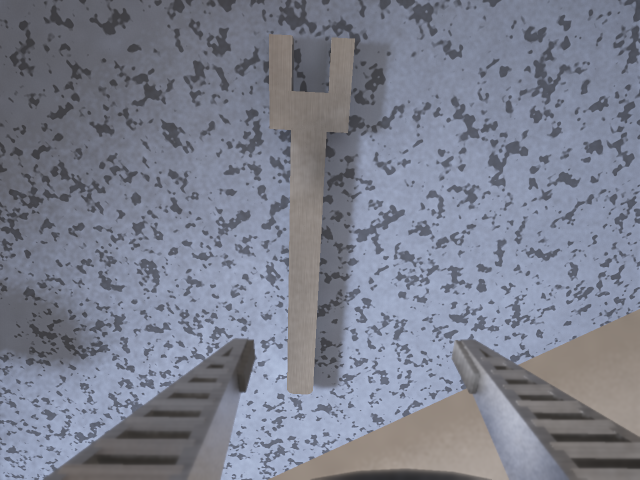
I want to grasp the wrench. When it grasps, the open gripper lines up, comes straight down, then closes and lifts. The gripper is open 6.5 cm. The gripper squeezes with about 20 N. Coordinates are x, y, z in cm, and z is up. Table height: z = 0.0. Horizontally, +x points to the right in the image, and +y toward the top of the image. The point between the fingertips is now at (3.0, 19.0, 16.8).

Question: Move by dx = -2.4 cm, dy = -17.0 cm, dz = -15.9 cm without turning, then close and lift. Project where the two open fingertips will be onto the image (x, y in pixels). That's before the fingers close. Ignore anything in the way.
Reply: (273, 380) and (341, 381)

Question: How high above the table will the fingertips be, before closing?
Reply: 0.8 cm

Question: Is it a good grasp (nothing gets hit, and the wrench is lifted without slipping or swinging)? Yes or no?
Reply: No

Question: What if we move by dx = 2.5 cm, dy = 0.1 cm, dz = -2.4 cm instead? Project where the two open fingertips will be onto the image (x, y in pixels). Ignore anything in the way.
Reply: (328, 306) and (494, 306)

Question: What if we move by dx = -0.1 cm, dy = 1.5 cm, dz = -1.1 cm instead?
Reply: (255, 290) and (445, 291)
